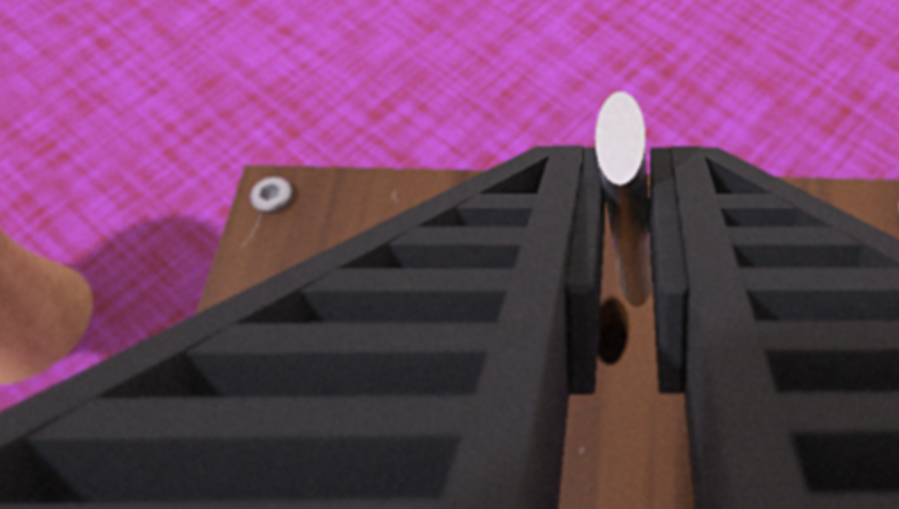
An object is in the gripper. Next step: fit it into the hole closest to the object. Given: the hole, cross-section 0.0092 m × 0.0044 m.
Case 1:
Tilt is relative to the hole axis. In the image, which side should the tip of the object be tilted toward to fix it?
Left

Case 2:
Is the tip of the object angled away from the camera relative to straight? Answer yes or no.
yes

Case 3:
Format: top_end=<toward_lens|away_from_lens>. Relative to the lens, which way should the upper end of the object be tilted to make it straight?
top_end=away_from_lens

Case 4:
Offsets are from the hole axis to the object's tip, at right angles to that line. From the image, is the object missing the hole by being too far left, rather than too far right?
No

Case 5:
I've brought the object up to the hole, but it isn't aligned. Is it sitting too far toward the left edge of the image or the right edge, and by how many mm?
The right edge, 3.4 mm

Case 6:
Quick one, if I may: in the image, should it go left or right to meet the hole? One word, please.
left

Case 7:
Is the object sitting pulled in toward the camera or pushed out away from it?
Pushed out away from the camera, 1.0 mm.
